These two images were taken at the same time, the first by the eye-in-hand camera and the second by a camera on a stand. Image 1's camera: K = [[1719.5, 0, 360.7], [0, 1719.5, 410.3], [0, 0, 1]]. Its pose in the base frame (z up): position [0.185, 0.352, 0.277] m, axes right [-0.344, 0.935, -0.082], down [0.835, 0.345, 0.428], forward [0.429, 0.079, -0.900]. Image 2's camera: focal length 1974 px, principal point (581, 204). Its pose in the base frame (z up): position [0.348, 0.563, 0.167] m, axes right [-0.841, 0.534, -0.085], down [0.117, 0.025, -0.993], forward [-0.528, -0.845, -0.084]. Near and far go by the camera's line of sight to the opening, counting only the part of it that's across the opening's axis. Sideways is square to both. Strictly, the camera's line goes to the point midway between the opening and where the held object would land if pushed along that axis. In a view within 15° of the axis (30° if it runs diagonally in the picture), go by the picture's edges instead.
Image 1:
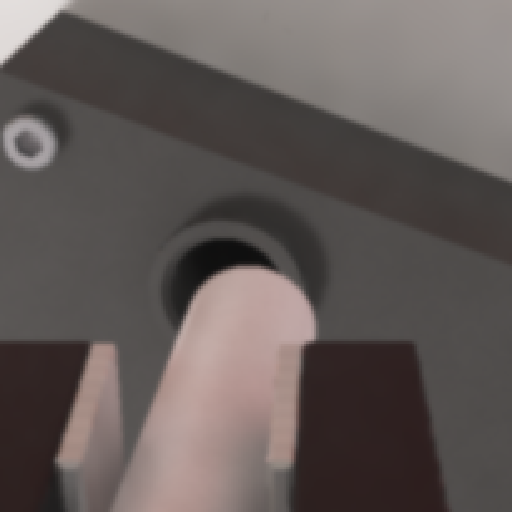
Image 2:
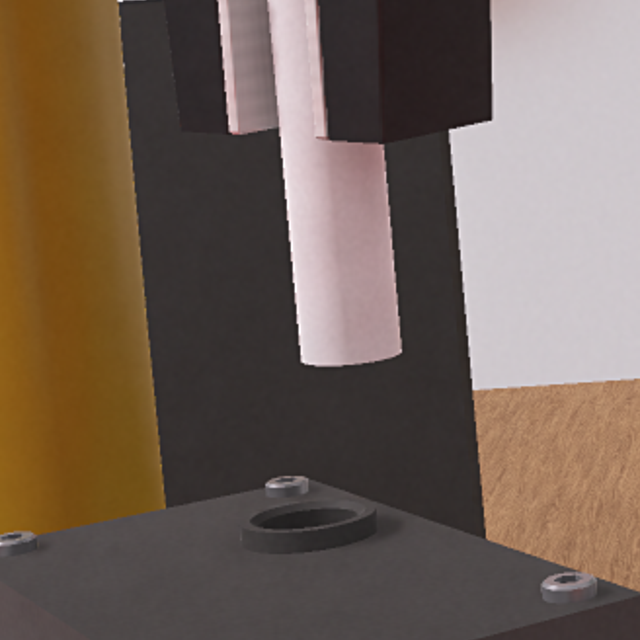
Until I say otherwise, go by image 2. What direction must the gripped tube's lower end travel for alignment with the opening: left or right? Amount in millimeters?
6.9 mm left
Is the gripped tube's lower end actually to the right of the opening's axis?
yes
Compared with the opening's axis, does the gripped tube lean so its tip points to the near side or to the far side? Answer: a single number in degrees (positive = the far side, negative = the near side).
1.4
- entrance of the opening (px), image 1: (226, 295)
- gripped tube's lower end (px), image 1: (251, 326)
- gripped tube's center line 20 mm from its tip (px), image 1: (222, 423)
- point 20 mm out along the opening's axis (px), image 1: (193, 375)
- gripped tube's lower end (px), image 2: (351, 355)
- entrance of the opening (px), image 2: (307, 514)
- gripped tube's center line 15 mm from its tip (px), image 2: (340, 229)
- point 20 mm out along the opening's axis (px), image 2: (291, 348)
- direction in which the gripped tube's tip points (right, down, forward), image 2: [0.08, 0.99, 0.11]
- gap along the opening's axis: 18.5 mm
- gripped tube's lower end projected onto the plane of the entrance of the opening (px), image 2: (366, 509)
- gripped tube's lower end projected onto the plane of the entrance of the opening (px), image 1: (276, 256)
